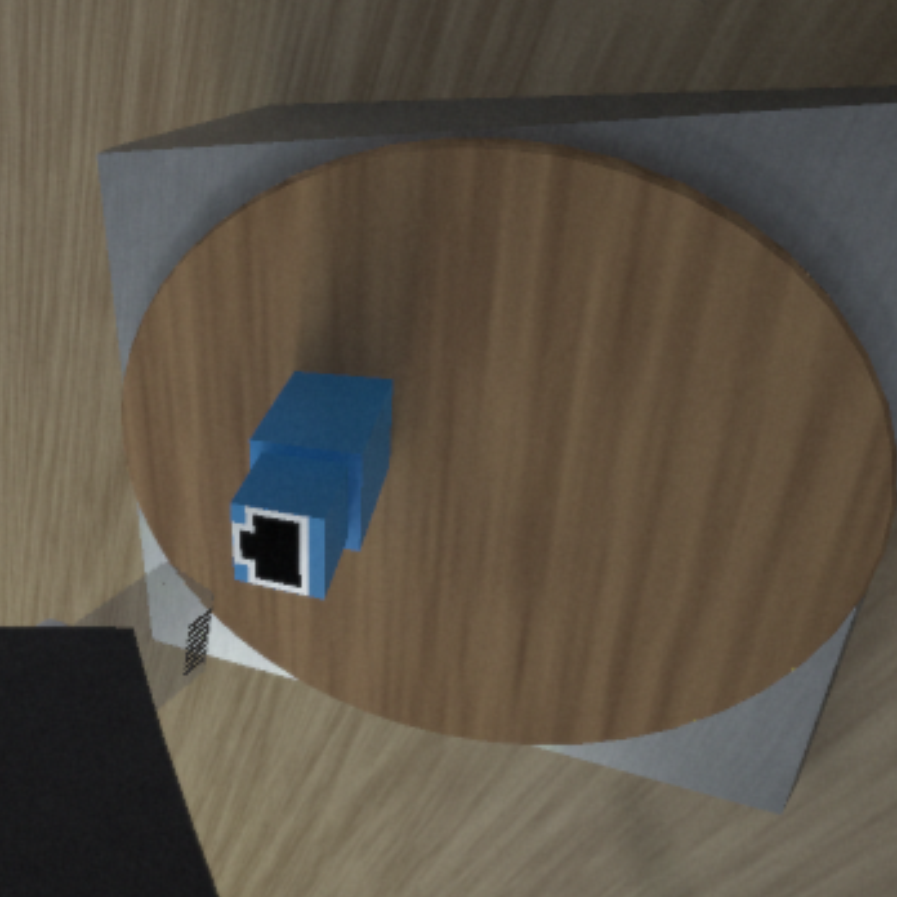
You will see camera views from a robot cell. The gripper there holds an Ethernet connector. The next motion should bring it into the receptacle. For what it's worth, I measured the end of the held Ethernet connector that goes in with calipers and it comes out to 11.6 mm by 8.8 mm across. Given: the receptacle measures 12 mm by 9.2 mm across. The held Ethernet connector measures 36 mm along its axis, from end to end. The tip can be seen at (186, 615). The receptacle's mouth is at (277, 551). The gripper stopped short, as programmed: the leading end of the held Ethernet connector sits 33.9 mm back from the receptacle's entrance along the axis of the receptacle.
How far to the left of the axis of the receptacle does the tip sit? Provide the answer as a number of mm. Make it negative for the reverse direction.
6.1
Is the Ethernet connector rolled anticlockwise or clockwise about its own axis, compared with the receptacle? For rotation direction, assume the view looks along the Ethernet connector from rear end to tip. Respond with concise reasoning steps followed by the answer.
Across its tip, its midline runs from (156, 593) to (219, 638)
Matched to the receptacle, that would run from (157, 598) to (219, 632)
So it's rolled about 9° clockwise
Answer: clockwise
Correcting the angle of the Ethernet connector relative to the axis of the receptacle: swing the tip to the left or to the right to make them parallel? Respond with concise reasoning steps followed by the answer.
Tip at (186, 615)
10 mm back along its center line: (123, 663)
If it were straight, that would be at (150, 678)
The difference has a component of 31.8 px to the left
At about 10.22 px/mm, that's 31.8 / 10.22 = 3.1 mm
Its rear end leans asin(3.1 / 10) = 18° that way, so its tip points to the right
Answer: left
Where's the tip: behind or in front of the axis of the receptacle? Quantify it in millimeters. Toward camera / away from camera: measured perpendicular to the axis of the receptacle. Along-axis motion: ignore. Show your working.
Tip at (186, 615), receptacle at (277, 551)
Gap along the axis ≈ 33.9 mm
Pushed straight in, it lands at (274, 462)
Its miss has a component of 77.4 px toward the viewer
Scale that way ≈ 5.44 px/mm
Offset = 77.4 / 5.44 = 14.2 mm
Answer: 14.2 mm in front
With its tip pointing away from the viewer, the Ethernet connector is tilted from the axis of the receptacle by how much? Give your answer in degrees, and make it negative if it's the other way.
-6
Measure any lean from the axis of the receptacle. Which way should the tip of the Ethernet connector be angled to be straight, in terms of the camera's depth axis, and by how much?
Away from the camera, 6°
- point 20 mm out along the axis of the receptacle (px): (234, 639)
